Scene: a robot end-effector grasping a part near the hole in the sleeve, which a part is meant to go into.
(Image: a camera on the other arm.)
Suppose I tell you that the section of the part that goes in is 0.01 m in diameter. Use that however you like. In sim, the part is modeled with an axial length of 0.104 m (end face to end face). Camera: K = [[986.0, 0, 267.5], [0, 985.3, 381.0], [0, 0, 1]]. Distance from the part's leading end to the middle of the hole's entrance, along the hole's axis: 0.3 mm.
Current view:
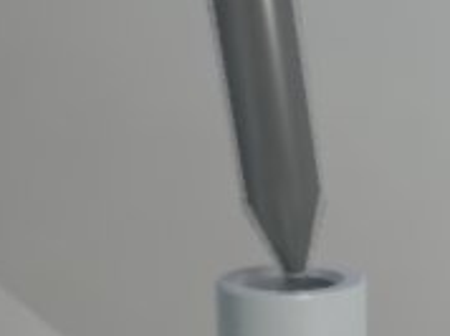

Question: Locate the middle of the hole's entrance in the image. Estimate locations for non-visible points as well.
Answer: [289, 278]
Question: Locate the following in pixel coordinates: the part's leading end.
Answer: [297, 279]
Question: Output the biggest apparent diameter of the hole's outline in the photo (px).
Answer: 95 px
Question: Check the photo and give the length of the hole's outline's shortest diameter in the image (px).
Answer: 21 px
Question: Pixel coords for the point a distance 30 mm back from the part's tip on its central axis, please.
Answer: [254, 11]
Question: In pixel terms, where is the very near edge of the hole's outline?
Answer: [289, 289]
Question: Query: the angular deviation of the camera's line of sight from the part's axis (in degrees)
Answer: 79°
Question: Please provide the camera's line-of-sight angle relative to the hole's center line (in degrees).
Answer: 78°
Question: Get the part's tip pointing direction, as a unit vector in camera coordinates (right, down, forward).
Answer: [0.16, 0.95, 0.28]
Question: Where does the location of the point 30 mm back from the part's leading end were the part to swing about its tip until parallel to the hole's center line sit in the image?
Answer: [294, 6]
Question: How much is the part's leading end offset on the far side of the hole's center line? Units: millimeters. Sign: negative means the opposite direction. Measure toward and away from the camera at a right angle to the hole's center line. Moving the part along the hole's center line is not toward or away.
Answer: -1.9
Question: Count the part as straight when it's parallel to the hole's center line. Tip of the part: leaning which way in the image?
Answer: Right
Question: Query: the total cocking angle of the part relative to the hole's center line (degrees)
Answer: 9°
